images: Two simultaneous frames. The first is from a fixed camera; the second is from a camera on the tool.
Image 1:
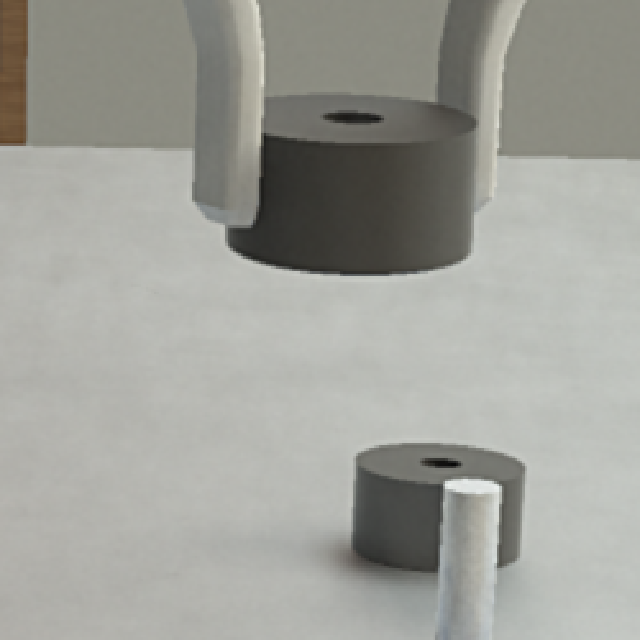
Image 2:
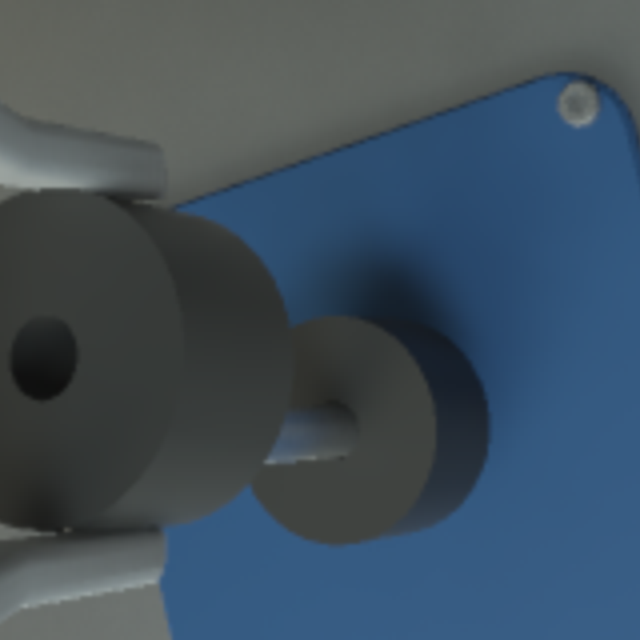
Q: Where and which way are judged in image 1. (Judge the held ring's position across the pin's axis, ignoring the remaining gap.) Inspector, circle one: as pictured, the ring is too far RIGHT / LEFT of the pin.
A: Left
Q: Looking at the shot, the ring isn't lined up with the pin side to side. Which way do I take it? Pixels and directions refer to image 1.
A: Right
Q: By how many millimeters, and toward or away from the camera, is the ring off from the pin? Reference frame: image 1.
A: 7.5 mm away from the camera.
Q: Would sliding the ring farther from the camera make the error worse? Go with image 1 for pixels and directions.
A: Yes
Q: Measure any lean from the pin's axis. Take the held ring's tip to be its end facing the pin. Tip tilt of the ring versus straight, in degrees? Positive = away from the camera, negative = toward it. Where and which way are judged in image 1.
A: +4°
